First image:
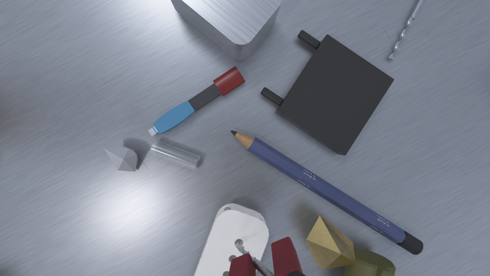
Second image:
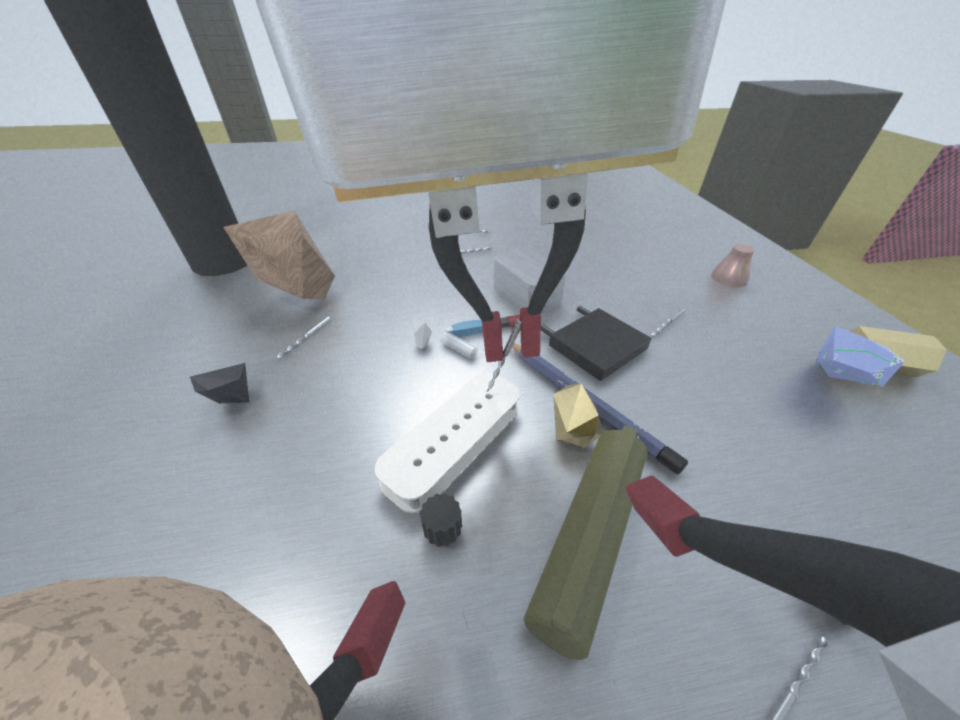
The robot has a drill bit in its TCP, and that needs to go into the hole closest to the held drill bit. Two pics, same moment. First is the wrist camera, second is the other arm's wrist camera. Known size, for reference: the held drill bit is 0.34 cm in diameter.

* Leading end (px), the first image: (237, 244)
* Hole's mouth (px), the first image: (239, 243)
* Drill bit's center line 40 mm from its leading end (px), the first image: (266, 273)
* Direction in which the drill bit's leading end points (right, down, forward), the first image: [-0.31, 0.10, 0.94]
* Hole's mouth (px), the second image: (489, 396)
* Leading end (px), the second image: (488, 390)
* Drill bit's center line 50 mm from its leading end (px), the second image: (519, 322)
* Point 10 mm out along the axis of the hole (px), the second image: (489, 383)
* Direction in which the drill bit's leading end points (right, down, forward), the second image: [-0.31, 0.70, 0.64]
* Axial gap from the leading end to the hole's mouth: 4 mm
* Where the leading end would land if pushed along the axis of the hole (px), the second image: (487, 394)
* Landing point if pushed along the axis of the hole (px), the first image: (237, 242)
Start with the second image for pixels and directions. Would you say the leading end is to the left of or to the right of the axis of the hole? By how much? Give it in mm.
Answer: Left, 1 mm
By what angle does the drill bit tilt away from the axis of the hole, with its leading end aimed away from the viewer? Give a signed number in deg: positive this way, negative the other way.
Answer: -1
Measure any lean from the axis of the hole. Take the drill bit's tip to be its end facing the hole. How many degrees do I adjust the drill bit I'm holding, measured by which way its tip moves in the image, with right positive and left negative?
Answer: 18°
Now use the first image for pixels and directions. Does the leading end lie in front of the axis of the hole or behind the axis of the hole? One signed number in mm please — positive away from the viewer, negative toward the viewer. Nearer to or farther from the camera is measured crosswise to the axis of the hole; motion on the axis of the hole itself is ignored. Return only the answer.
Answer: -1
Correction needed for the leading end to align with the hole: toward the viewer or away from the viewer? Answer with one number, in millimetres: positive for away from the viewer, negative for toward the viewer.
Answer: 1
